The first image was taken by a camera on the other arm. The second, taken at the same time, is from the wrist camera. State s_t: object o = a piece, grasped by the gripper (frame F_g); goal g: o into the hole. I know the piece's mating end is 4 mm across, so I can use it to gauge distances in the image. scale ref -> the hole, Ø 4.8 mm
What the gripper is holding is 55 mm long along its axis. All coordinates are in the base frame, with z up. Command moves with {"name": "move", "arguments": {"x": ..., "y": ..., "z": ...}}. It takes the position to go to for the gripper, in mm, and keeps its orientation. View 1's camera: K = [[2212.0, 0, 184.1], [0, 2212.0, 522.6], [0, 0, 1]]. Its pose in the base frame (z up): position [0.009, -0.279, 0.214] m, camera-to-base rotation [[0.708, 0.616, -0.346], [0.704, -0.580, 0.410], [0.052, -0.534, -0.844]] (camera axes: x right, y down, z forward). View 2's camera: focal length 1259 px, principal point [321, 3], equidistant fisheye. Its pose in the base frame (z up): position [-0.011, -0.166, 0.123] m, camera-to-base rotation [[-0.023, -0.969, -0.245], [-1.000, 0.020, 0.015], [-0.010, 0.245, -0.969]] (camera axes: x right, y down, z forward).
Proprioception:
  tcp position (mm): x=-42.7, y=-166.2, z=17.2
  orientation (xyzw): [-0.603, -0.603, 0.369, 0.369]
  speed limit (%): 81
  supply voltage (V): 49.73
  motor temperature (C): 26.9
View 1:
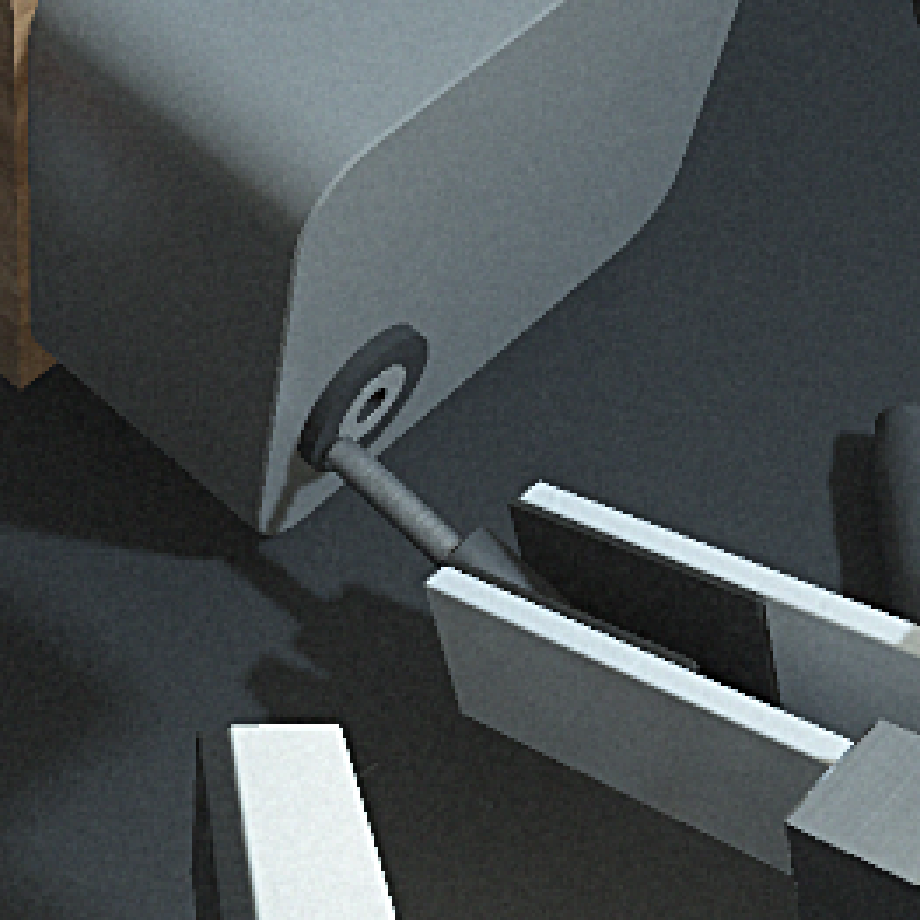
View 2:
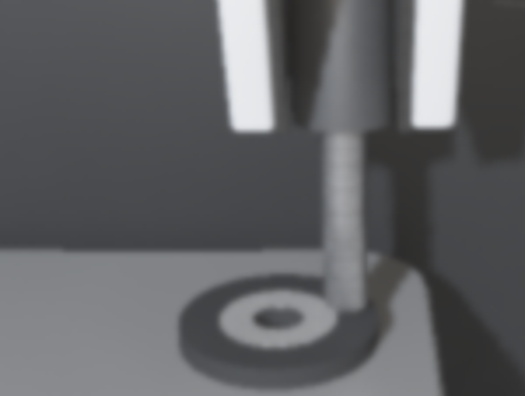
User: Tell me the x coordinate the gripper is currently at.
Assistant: -42.7
